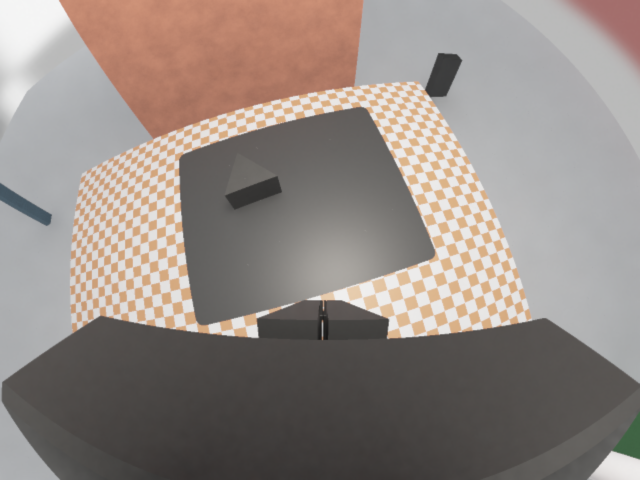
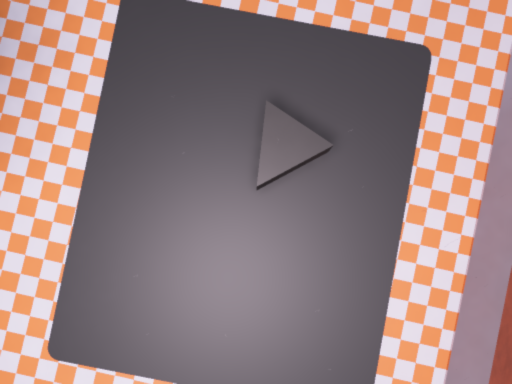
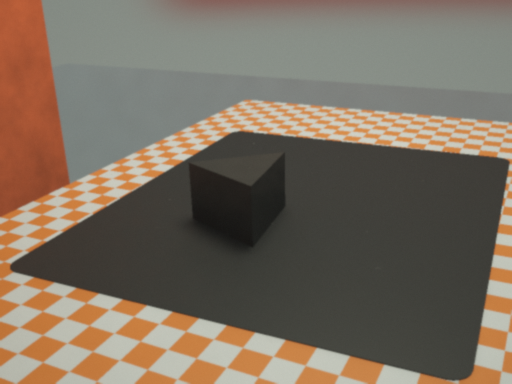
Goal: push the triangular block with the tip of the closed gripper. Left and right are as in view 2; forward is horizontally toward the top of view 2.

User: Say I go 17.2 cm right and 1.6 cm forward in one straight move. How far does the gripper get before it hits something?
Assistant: All the way
